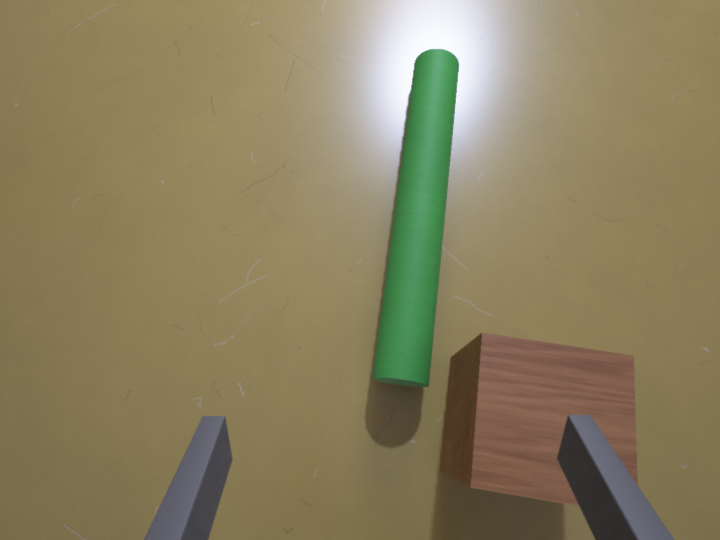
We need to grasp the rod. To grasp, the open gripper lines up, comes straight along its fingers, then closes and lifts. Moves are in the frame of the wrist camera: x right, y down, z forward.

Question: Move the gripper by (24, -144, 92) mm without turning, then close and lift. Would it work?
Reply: No
